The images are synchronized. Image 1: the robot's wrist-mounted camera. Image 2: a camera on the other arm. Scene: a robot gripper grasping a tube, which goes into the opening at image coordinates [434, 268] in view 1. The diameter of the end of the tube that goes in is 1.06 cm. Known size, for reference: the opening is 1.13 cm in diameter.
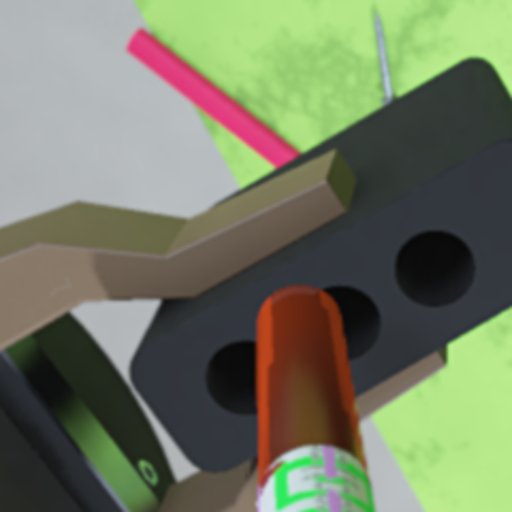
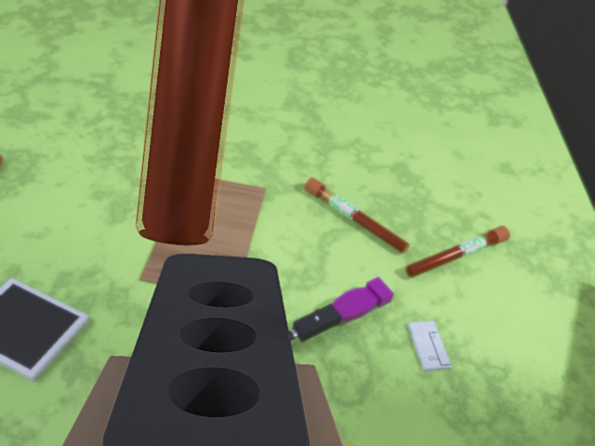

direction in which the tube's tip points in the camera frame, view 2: [-0.15, 0.97, 0.19]
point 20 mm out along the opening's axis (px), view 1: (439, 314)
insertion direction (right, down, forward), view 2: [-0.10, 0.96, 0.26]
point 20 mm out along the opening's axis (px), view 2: (229, 180)
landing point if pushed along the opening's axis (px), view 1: (306, 287)
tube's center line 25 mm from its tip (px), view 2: (196, 50)
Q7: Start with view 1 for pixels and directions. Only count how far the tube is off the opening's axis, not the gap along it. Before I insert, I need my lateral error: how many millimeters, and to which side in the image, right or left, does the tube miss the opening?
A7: 17.6 mm, left
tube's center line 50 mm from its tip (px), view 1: (315, 497)
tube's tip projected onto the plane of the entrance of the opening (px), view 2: (169, 335)
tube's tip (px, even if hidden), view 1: (299, 321)
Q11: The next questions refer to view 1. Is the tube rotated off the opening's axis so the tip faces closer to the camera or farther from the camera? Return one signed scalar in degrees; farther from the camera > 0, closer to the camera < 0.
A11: -1
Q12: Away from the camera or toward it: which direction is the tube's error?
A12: Away from the camera.
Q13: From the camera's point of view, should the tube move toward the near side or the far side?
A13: Toward the near side.
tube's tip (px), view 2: (174, 236)
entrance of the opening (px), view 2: (221, 293)
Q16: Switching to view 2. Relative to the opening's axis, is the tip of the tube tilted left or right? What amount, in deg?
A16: left, 4°
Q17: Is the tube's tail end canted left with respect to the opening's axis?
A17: no
